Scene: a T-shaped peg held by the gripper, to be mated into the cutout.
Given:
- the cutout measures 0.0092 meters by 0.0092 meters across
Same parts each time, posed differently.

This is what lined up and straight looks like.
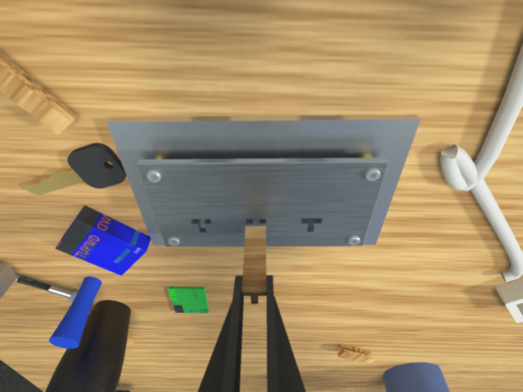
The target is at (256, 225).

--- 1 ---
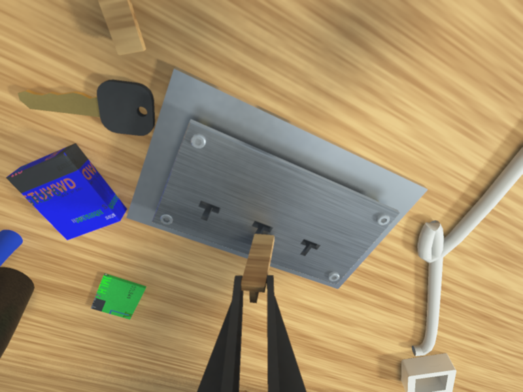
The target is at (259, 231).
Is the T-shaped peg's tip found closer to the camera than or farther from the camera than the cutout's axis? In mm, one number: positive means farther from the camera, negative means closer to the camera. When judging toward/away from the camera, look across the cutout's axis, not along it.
+5.6

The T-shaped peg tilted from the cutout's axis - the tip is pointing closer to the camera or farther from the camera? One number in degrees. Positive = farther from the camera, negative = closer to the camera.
+4.8

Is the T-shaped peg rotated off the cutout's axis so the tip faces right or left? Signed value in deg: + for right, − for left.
+9.3

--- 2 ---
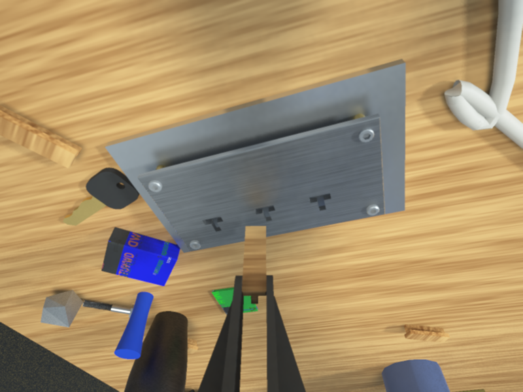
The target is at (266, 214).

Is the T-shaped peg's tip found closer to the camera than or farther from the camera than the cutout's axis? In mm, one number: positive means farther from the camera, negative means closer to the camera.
+4.7

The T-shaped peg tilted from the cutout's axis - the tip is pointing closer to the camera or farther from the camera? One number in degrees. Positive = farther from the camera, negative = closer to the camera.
0.0

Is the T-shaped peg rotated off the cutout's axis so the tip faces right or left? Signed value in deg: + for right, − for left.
0.0

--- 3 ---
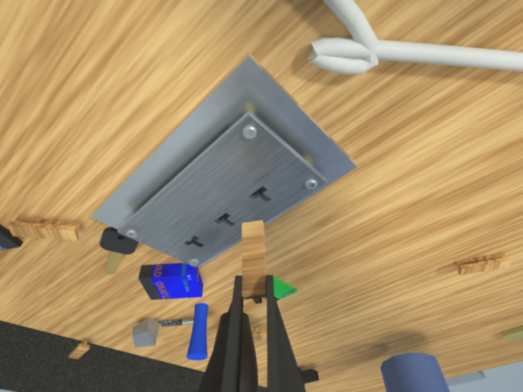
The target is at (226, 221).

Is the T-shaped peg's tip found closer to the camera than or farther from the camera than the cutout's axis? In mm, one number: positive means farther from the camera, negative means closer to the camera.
-16.4

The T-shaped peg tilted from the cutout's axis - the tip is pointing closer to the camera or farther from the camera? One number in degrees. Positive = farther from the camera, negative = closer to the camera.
-6.7

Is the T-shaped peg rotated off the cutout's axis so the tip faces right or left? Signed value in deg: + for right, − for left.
+0.2

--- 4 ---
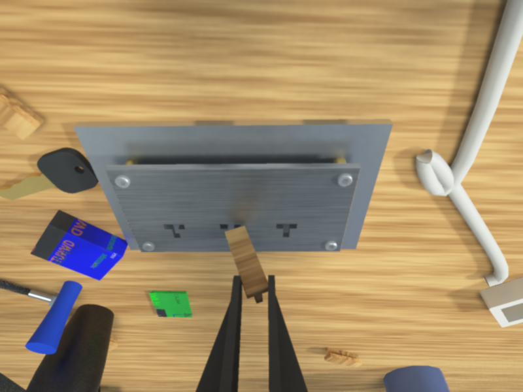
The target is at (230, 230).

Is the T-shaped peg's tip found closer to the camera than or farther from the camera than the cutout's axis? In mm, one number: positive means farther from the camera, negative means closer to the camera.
-0.5

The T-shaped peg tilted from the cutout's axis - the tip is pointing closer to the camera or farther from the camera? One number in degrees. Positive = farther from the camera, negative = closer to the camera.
+2.8

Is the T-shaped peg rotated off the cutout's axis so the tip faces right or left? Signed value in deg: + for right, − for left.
-19.2
